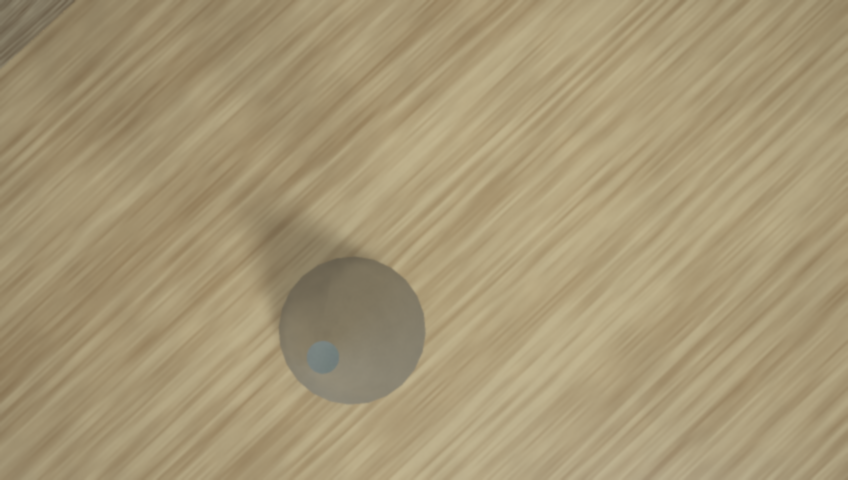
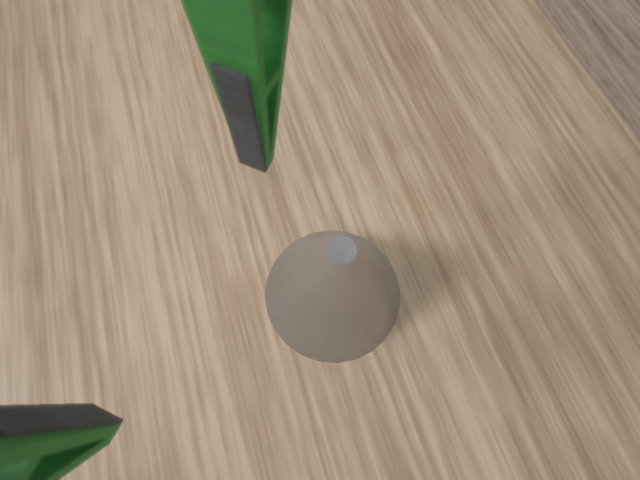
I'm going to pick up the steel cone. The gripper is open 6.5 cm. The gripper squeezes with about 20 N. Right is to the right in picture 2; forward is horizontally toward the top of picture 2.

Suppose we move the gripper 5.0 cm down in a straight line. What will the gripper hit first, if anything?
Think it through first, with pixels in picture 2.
Path of the gripper's tip: [188, 275] to [229, 316]
Height above the table: 11.0 cm to 6.0 cm
Nothing is in the way.
Answer: Nothing
